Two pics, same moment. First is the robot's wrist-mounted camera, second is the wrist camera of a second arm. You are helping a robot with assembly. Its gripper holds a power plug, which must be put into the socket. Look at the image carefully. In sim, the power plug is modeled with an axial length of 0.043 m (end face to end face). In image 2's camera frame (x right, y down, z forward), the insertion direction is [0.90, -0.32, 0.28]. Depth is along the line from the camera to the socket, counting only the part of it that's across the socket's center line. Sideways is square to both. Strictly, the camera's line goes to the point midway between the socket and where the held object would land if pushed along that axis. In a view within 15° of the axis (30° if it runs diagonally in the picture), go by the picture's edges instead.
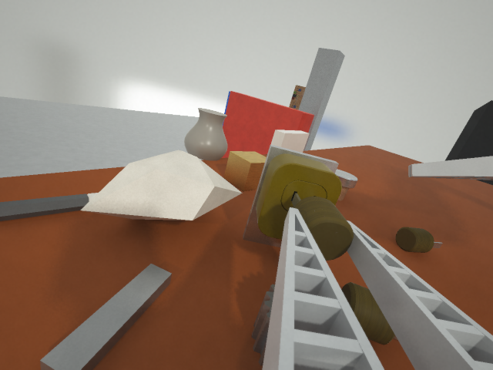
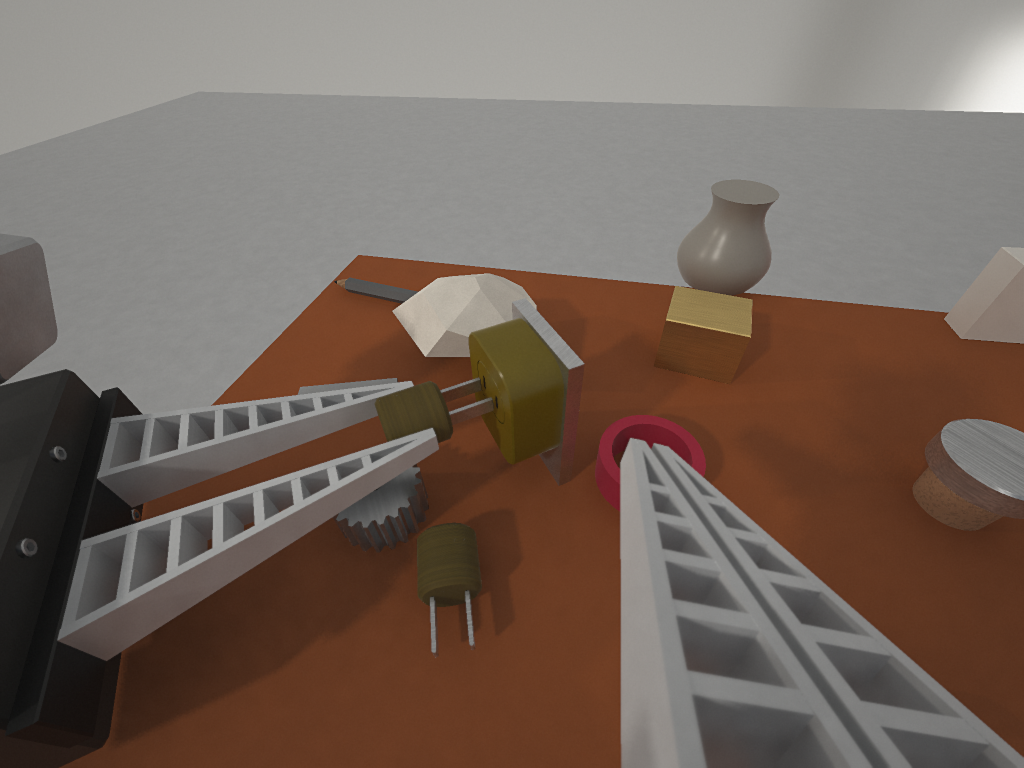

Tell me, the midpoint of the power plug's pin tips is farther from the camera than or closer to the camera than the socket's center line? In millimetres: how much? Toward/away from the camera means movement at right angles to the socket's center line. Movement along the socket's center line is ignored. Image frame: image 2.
Farther, 0.1 mm
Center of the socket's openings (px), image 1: (303, 198)
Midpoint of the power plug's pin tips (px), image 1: (304, 200)
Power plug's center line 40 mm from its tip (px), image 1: (325, 238)
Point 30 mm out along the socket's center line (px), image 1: (318, 224)
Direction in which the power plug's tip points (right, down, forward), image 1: [-0.01, -0.37, 0.93]
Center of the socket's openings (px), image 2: (490, 392)
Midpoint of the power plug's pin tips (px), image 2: (486, 393)
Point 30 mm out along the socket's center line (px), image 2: (419, 416)
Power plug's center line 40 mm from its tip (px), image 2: (390, 427)
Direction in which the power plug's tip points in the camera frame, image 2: [0.90, -0.32, 0.28]
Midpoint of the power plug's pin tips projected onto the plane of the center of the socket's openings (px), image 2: (490, 392)
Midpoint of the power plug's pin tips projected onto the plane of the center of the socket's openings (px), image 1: (303, 198)
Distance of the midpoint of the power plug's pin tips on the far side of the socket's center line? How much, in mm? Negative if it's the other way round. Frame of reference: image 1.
0.0
